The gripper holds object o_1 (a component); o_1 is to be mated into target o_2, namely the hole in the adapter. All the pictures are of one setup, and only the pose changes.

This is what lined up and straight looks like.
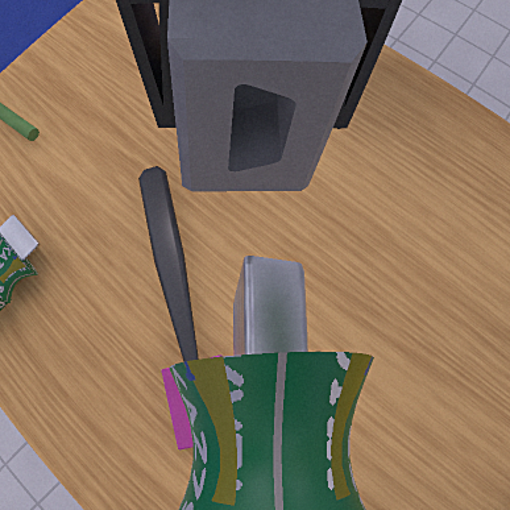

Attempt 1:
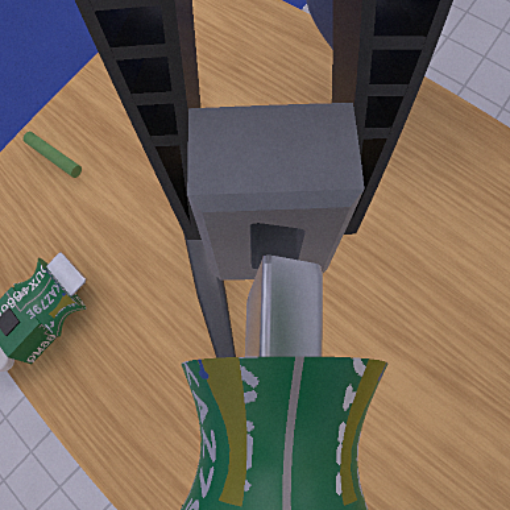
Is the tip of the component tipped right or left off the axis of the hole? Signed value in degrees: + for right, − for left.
+3
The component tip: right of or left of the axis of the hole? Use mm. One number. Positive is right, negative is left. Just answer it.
+0.7
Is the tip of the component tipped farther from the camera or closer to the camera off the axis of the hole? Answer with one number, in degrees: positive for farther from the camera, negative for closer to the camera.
-1
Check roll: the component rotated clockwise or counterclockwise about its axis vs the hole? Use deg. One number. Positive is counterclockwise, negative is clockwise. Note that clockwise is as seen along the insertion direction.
-5

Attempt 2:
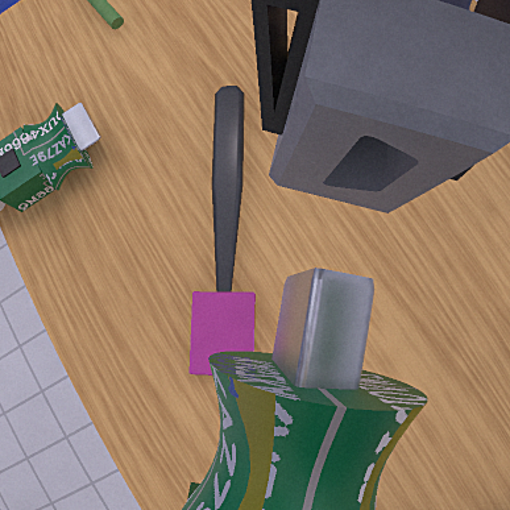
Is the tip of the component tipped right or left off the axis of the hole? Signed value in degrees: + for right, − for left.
-5
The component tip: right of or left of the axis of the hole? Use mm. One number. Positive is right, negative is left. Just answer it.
-2.4
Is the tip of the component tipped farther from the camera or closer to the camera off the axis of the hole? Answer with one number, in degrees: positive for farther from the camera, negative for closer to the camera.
-1
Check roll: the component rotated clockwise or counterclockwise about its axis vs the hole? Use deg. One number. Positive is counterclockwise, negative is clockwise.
0

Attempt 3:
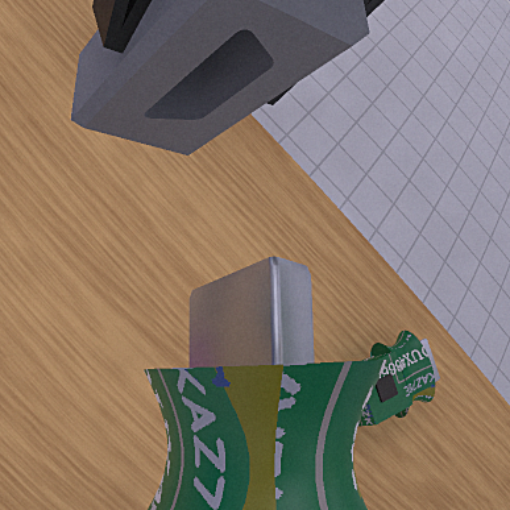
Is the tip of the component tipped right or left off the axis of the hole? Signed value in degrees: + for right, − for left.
0
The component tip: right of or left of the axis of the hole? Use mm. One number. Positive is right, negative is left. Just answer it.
+5.0
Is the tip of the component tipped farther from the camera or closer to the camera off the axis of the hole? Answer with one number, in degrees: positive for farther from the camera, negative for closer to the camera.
-1
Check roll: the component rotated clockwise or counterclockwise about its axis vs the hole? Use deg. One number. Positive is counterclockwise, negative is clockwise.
+11

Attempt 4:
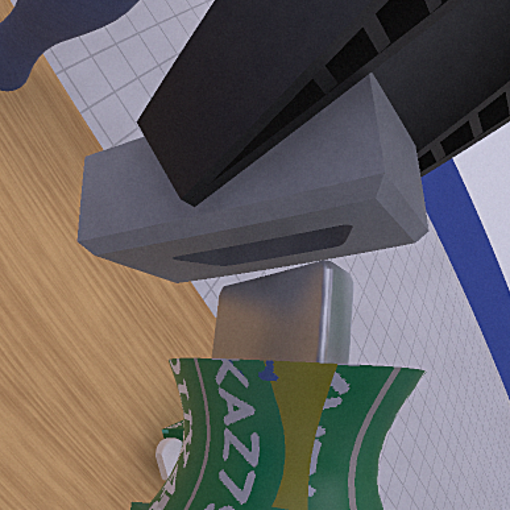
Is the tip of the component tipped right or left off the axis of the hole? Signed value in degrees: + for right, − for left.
+7
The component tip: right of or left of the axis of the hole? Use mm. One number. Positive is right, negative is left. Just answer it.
+2.8
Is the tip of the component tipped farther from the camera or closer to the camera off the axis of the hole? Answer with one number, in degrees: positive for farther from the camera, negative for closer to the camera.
-1
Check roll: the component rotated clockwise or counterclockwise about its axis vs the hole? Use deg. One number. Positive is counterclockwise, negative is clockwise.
+30

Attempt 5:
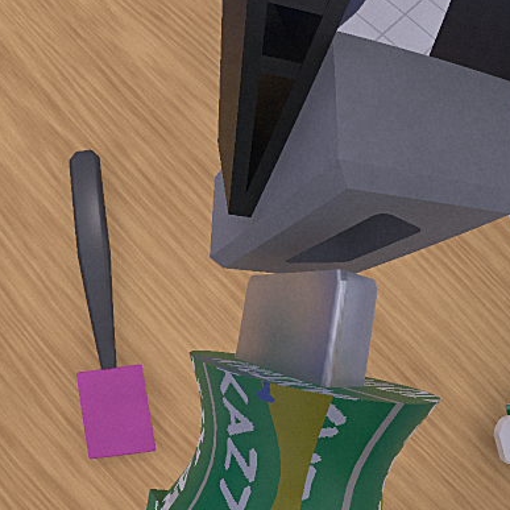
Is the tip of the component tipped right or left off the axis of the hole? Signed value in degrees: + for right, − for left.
+7
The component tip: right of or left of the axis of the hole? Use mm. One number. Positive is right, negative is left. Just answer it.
-5.1
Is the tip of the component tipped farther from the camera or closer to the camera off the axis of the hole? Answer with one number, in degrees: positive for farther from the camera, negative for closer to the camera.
-5
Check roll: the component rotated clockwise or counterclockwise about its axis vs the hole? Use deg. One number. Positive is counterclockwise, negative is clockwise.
-4

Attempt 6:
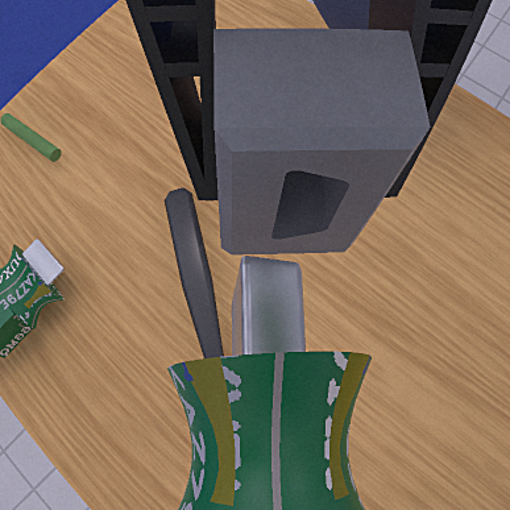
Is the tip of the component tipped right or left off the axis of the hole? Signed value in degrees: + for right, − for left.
0
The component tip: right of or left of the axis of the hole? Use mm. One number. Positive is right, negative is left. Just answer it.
-6.8
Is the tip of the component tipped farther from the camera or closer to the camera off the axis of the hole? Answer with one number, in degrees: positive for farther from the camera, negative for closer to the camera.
0
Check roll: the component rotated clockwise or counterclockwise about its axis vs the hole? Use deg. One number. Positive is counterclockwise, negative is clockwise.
-2

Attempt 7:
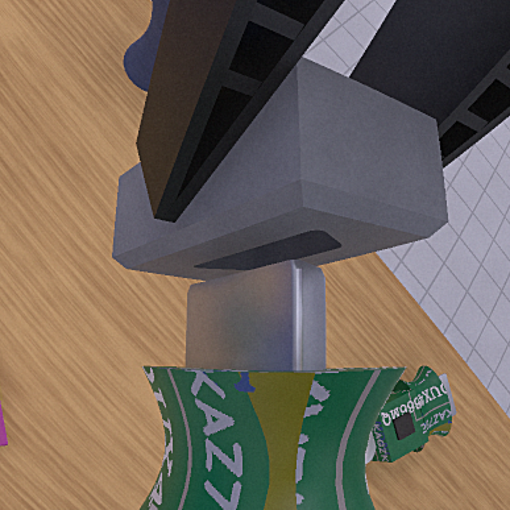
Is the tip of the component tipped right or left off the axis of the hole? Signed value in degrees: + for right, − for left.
-1
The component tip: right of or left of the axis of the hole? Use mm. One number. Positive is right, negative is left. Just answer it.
-1.6
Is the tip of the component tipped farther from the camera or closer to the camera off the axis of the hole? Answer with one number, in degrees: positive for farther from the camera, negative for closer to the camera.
-2
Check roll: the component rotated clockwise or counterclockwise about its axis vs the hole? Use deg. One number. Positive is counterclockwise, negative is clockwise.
+3
